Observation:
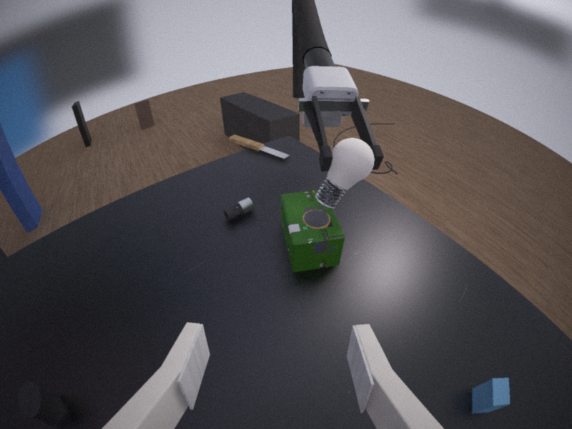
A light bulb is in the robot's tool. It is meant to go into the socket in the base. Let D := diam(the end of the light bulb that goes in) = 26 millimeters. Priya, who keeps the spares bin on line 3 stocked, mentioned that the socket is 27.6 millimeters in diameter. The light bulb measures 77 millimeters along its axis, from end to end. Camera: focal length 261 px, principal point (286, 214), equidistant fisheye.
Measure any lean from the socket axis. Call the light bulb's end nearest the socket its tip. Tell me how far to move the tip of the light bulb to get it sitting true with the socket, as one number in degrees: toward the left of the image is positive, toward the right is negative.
-27.5°
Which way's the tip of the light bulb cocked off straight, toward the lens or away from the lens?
Toward
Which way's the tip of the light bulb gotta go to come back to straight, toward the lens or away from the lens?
Away
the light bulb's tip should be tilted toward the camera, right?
no
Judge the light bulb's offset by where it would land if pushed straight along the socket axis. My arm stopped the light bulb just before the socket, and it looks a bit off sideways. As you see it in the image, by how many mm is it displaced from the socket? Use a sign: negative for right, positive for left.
-7 mm
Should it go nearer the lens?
Yes
